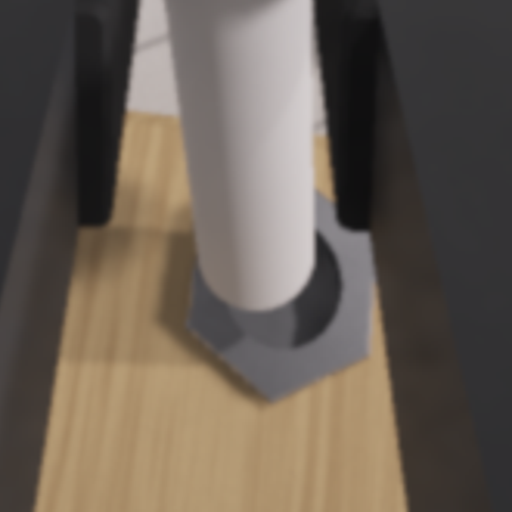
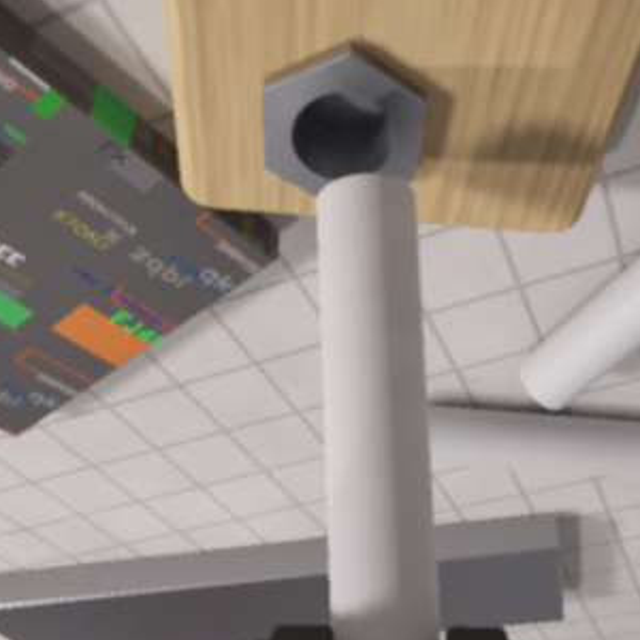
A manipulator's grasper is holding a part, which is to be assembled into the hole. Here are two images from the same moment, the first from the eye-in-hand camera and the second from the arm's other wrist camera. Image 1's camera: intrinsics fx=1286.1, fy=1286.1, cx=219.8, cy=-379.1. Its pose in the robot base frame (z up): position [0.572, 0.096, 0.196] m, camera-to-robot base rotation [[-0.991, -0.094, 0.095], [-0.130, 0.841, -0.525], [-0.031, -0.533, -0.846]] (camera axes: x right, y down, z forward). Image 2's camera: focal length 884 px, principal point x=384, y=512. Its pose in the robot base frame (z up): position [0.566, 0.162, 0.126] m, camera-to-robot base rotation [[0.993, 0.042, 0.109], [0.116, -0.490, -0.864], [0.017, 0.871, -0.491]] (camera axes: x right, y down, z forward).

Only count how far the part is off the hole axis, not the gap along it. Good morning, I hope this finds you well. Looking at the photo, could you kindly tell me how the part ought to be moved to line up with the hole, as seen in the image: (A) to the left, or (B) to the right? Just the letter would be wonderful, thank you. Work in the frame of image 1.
B
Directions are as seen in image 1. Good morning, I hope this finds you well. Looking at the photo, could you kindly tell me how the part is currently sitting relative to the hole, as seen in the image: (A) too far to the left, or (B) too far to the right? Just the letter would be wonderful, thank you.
A
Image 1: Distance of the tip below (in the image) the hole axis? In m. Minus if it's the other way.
-0.003
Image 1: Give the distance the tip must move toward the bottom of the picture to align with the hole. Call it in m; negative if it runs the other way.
+0.003
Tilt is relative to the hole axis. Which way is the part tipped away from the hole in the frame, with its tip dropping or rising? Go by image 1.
dropping
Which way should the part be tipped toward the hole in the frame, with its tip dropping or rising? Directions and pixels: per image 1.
rising
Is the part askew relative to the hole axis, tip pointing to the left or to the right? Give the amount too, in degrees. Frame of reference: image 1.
right, 1.4 degrees
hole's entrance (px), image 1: x=283, y=281
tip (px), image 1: x=256, y=249
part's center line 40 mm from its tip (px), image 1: x=241, y=55
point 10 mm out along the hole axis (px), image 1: x=283, y=273
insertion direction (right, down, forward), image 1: [0.03, 0.53, 0.85]
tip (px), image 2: x=366, y=201
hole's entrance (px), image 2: x=342, y=139
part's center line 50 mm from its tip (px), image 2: x=383, y=561
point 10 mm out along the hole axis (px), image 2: x=342, y=188
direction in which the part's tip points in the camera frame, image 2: [-0.05, -0.98, 0.18]
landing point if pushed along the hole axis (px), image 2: x=366, y=153
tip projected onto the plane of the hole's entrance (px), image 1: x=256, y=259
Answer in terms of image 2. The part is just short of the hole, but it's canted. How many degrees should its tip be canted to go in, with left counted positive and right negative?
-2.2°
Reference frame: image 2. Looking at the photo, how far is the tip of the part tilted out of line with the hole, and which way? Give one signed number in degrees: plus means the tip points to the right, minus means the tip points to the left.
-2.2°
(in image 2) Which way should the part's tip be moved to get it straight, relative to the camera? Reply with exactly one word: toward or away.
away
